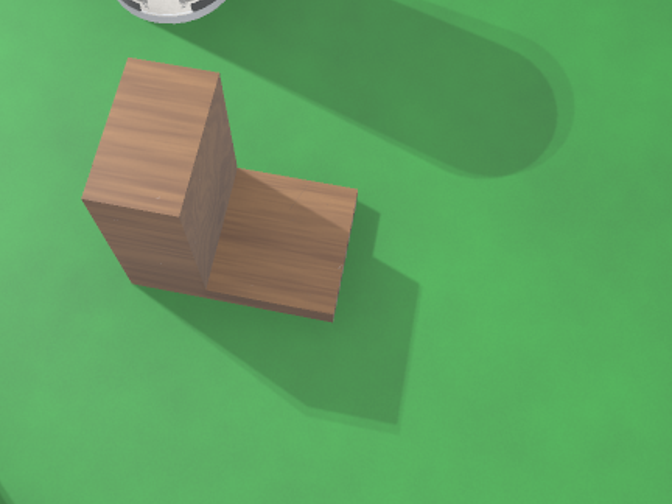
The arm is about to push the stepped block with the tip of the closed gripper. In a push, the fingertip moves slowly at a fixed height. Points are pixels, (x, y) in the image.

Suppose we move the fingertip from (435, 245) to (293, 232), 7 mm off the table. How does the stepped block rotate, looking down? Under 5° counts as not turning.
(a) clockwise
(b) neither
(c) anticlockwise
b
